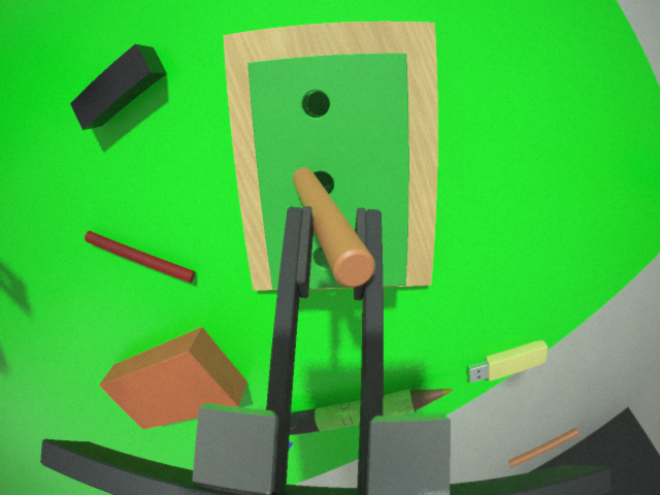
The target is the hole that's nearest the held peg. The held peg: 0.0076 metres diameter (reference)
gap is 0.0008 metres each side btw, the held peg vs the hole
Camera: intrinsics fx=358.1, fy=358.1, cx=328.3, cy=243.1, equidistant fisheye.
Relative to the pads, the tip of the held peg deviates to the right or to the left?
Left

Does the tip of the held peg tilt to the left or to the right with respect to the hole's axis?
Left

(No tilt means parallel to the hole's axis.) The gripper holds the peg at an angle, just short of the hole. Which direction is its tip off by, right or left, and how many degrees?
Left, 14.1 degrees

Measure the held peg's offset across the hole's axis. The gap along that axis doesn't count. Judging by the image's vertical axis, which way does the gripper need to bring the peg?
Down

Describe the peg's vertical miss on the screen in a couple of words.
Too far up

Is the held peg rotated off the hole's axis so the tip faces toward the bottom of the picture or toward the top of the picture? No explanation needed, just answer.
Up
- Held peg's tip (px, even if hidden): (303,177)
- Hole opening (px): (320,184)
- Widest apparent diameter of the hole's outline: 27 px
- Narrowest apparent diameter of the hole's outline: 26 px
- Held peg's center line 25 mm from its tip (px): (315,199)
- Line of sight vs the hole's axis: 14.0°

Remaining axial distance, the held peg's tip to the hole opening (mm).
Can't tell exactly from nearly end-on: probably 0 to 4 mm. A look from the side would help.
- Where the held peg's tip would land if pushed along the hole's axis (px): (303,177)
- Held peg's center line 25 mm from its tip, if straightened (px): (293,197)
